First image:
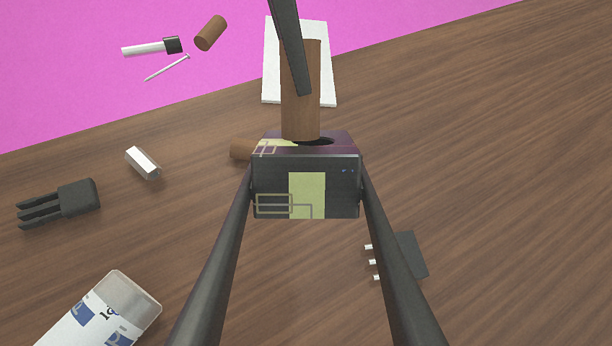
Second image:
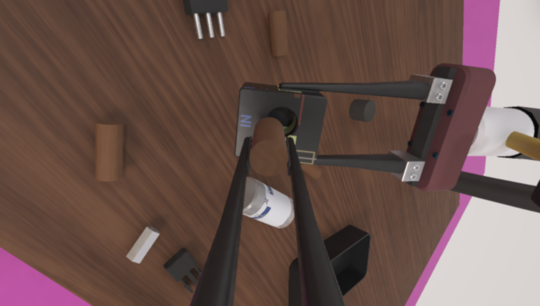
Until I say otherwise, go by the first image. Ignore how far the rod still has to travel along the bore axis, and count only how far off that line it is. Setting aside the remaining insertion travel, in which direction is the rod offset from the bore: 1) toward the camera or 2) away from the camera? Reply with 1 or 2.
2
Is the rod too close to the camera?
No.
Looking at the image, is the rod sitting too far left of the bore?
Yes
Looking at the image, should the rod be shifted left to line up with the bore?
No
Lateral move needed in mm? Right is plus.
6.2 mm
